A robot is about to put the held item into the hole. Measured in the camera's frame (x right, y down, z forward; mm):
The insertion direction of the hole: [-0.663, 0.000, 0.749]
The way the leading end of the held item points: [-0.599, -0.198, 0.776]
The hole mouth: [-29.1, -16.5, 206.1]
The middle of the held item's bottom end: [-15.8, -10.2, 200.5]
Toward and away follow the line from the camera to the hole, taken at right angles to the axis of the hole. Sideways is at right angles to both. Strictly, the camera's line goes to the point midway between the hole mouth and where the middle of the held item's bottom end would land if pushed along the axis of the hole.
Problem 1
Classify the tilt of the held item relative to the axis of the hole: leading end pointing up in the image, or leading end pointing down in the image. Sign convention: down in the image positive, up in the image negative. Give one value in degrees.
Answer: -11
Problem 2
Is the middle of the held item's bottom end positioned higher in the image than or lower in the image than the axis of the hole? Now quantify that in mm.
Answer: 7.0 mm lower
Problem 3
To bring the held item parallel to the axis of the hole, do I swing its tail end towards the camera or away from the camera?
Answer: Away
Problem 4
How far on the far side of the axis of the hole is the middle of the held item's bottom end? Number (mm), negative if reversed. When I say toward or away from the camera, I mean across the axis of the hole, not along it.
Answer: 5.5
